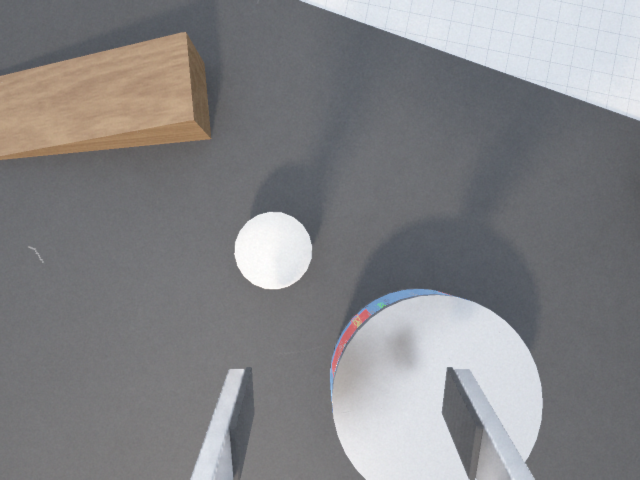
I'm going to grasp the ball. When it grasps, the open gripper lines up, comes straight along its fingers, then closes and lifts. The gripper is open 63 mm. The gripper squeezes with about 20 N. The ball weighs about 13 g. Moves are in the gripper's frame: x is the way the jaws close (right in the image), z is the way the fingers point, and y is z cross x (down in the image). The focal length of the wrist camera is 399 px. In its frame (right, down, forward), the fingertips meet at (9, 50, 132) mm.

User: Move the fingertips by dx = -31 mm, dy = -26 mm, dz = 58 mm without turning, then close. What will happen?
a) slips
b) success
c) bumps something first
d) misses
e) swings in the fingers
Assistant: b

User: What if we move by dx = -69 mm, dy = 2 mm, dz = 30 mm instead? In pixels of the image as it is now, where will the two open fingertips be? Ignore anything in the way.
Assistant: (93, 344) and (249, 344)

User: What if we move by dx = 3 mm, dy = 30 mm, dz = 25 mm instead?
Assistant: (274, 410) and (426, 410)
